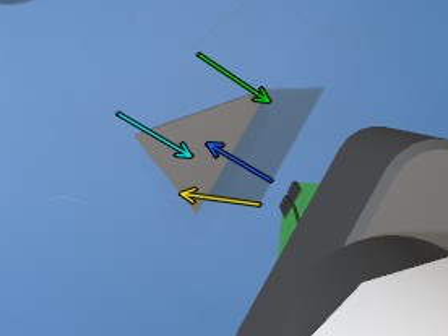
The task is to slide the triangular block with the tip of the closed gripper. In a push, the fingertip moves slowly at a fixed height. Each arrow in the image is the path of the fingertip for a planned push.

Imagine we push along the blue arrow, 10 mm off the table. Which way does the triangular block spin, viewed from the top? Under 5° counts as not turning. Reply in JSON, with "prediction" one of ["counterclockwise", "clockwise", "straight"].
{"prediction": "straight"}
